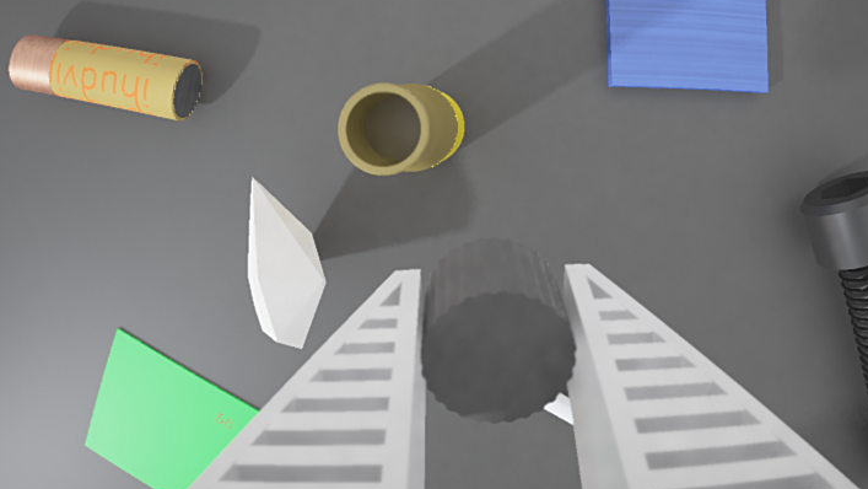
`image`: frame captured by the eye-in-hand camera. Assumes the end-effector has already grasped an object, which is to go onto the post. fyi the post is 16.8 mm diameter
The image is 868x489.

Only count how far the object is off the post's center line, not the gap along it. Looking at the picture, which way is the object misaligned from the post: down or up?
Down
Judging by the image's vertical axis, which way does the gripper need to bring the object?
Up
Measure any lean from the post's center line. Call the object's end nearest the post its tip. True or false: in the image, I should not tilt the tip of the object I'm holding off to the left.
True
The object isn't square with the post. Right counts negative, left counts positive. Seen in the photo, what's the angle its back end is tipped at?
-5°
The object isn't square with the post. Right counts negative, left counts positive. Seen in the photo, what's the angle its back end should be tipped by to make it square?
5°
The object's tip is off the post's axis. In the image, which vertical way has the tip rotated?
Up
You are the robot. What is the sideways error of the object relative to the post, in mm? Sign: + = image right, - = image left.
+19.8 mm
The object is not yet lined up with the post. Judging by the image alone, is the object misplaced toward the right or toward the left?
Toward the right
